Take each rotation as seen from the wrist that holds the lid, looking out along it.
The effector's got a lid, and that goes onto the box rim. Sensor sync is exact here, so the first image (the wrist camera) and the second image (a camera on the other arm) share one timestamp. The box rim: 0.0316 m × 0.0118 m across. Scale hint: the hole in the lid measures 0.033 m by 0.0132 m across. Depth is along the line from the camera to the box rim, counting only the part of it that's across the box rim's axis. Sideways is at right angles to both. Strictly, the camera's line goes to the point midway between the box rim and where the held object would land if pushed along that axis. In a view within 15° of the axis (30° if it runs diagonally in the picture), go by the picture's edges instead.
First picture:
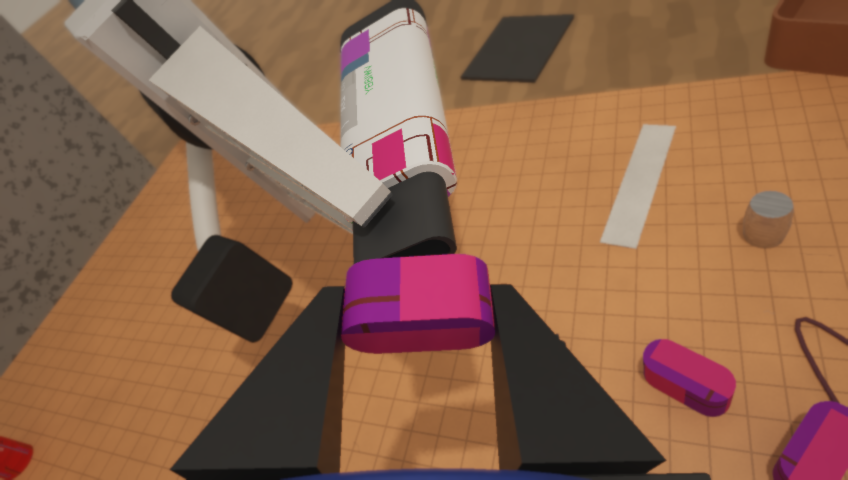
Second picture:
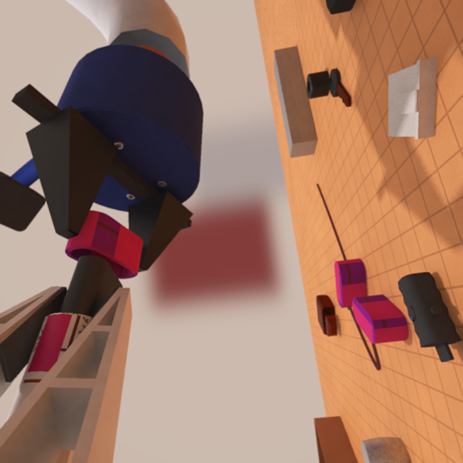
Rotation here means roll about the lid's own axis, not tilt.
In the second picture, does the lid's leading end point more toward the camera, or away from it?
Toward
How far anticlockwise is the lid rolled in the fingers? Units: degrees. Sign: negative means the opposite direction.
5
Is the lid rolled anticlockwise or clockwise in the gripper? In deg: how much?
5° anticlockwise
